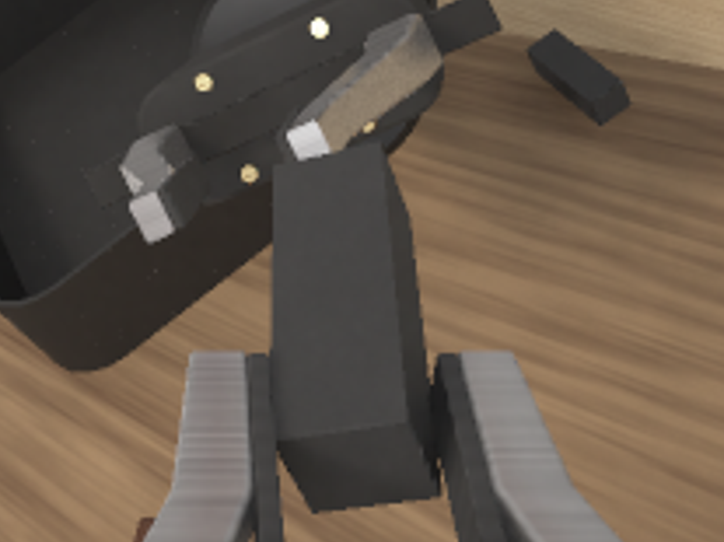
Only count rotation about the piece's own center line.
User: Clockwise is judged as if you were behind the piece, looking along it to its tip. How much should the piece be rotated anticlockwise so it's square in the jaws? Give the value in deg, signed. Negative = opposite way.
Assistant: -21
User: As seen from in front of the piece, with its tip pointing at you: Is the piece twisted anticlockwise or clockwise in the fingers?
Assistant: clockwise
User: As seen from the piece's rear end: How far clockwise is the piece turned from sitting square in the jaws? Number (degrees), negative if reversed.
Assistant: -21
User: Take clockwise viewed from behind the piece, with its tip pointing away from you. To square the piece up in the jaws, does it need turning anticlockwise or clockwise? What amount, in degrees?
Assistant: 21 degrees clockwise
